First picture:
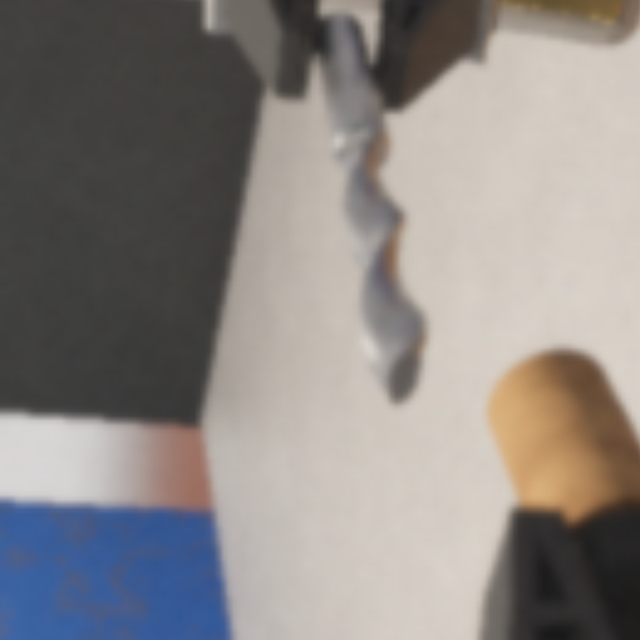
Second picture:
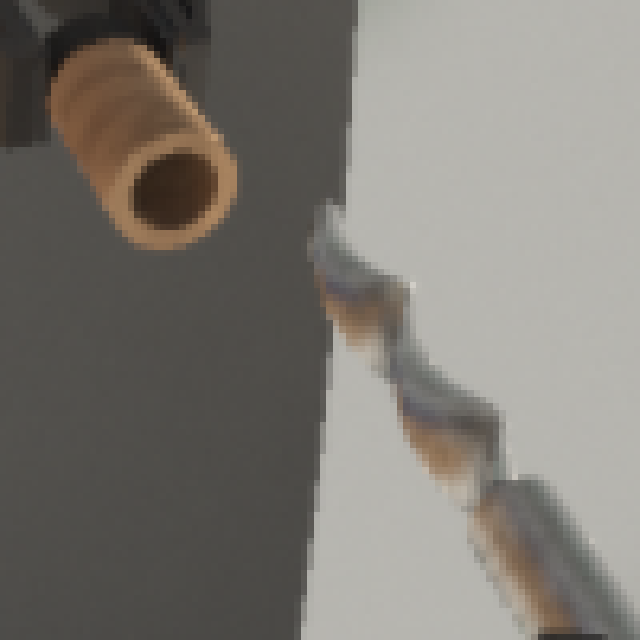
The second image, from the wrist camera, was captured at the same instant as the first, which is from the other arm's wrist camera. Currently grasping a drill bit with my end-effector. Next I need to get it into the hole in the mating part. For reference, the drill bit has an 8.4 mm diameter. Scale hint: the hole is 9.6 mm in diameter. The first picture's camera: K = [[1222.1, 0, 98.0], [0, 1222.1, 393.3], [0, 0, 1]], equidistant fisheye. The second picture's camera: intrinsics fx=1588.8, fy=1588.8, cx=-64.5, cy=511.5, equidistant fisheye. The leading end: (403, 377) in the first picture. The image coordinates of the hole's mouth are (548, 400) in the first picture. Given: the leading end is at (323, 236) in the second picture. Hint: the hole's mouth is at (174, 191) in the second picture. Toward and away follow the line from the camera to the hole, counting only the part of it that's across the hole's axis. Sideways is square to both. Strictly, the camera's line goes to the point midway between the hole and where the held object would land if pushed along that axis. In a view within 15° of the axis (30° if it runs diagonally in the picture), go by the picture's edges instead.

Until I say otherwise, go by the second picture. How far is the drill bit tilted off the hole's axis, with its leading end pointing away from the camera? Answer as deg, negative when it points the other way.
6.6
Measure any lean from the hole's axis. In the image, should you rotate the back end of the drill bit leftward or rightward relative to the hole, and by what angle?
Rightward, 1.6°
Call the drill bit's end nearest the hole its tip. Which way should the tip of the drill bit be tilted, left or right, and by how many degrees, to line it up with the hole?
Left, 1.6 degrees
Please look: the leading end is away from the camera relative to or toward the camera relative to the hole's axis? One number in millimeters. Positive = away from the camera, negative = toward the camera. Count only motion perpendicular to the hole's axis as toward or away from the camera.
10
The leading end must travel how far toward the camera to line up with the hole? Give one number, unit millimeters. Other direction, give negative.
10
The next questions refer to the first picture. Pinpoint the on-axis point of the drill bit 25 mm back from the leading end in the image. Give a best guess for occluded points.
(380, 241)
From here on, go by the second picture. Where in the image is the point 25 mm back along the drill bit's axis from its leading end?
(415, 369)
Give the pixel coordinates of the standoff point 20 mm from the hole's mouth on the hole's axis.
(248, 301)
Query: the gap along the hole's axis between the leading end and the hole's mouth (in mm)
7
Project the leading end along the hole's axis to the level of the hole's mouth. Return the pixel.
(295, 200)
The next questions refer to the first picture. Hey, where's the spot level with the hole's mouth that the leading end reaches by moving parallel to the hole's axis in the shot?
(418, 420)
